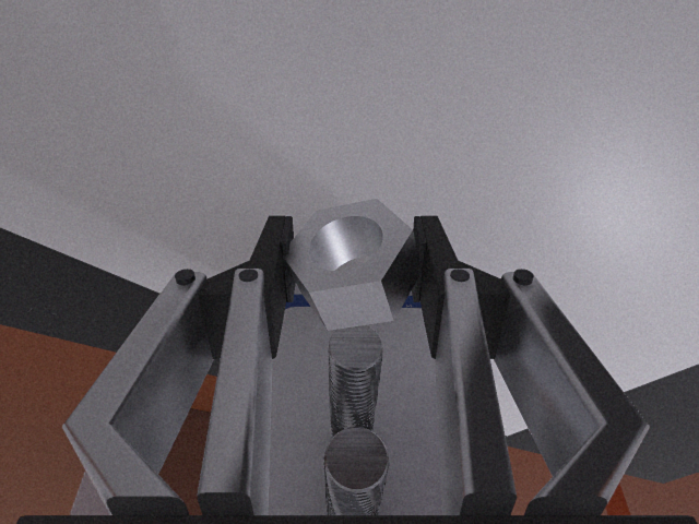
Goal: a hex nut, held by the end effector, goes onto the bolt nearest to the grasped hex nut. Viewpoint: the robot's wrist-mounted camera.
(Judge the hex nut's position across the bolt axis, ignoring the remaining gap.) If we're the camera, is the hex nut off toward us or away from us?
toward us
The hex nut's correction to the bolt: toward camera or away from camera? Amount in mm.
Away from camera, 0.9 mm.
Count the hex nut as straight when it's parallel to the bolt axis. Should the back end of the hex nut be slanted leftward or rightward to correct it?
It should be slanted rightward.
